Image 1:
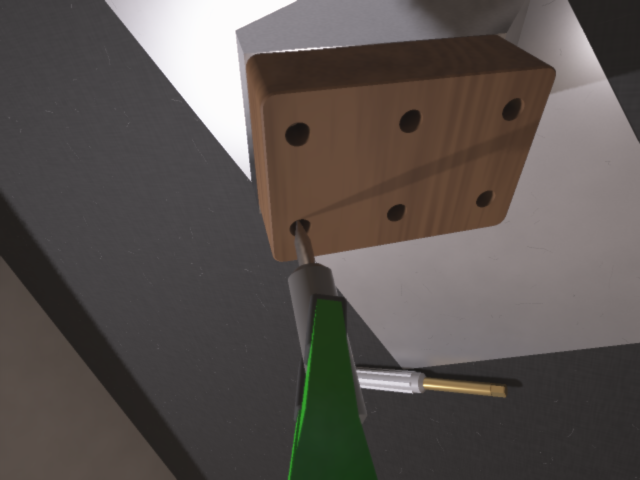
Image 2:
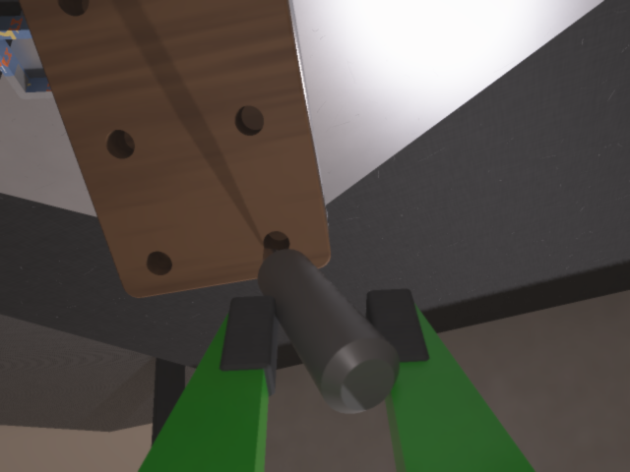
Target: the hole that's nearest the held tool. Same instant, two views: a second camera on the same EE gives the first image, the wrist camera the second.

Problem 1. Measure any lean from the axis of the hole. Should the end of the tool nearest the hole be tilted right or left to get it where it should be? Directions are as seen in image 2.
right
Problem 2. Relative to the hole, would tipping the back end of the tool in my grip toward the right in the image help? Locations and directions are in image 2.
No
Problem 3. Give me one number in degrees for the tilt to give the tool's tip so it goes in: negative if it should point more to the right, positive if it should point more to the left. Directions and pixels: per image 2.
-18°
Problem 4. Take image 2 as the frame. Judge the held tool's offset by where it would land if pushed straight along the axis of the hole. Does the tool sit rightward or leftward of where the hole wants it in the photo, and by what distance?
Leftward, 2.4 mm
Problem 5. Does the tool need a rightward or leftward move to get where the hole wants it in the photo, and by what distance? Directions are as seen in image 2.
Rightward, 2.4 mm
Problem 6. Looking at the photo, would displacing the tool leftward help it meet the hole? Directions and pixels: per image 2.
No
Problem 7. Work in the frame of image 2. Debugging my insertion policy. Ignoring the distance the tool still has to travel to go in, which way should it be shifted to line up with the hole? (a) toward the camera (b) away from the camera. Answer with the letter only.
a
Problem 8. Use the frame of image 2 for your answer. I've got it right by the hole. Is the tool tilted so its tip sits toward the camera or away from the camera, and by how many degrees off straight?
Tip away from the camera, 7°
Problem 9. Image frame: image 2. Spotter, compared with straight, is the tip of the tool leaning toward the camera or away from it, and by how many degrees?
Away from the camera, 7°
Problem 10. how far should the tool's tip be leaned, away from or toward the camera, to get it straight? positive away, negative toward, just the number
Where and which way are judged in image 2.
-7°
